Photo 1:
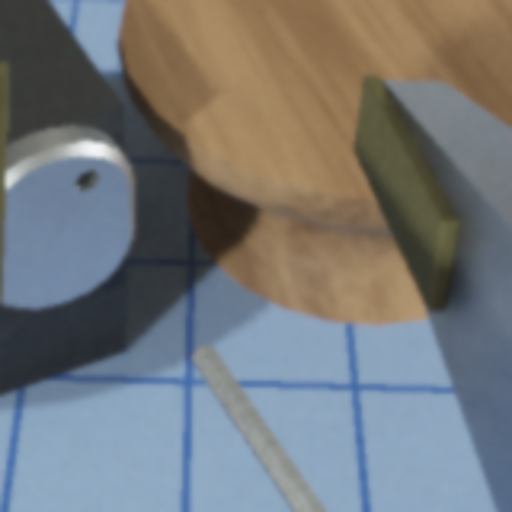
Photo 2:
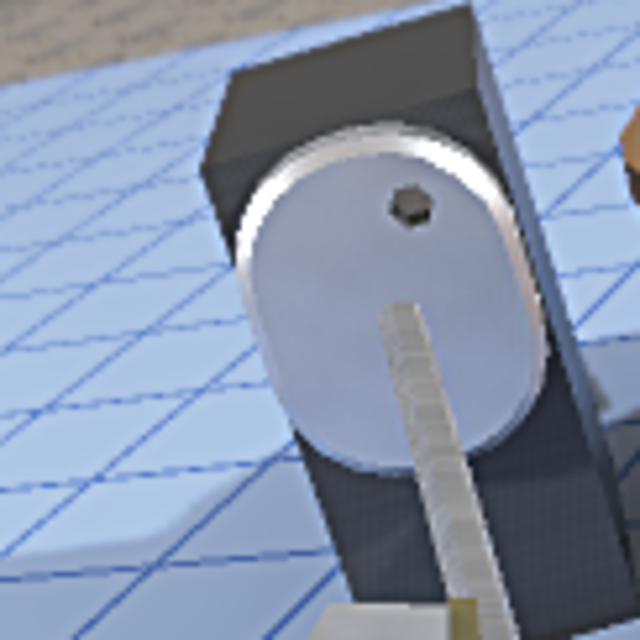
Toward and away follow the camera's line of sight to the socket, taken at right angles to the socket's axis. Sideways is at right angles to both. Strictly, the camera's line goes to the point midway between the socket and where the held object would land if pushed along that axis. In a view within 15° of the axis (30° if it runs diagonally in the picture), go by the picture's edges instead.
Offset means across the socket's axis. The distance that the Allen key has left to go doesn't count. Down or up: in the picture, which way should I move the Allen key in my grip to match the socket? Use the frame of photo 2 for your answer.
down
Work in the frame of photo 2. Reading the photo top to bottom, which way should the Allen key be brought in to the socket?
Toward the bottom
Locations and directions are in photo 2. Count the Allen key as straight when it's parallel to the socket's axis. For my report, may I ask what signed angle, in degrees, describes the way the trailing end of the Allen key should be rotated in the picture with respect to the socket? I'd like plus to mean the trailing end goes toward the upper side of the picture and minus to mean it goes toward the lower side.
+6°
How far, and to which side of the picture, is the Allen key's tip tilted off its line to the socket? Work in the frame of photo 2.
7° to the left
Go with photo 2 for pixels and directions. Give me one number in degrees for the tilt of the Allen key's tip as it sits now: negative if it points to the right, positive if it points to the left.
+7°
